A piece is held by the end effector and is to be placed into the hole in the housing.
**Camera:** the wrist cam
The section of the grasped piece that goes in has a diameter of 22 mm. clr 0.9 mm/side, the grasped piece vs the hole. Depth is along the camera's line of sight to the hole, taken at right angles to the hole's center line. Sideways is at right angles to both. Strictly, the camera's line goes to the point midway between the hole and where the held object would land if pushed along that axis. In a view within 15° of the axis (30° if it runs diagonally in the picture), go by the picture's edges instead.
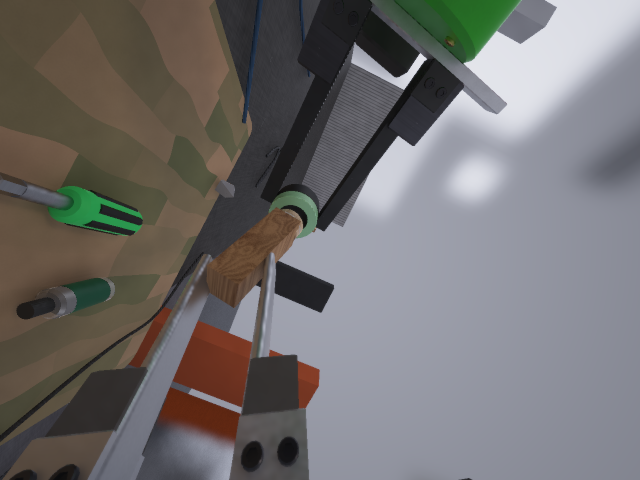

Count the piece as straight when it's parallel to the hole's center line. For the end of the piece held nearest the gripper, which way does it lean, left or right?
left
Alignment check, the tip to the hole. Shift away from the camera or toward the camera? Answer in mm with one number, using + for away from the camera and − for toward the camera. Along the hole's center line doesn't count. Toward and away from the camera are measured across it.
2
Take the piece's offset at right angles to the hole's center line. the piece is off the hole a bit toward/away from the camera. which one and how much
toward, 2 mm
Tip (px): (289, 222)
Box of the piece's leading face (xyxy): [277, 209, 302, 234]
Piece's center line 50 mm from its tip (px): (246, 263)
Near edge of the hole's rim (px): (297, 206)
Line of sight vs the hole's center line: 34 degrees
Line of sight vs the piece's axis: 42 degrees
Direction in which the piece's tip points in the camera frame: [0.38, -0.52, 0.76]
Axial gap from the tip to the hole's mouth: 9 mm
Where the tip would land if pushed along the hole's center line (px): (292, 216)
